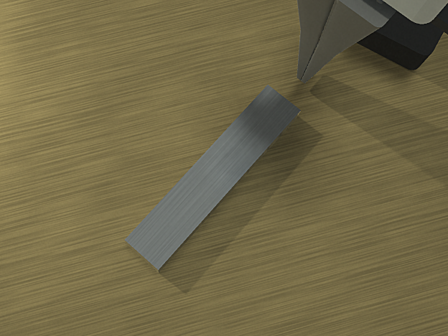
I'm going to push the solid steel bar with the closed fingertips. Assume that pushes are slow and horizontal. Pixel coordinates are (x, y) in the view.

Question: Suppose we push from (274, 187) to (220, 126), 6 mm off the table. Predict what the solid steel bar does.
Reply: It slides, and turns counterclockwise by about 30° (seen from above).
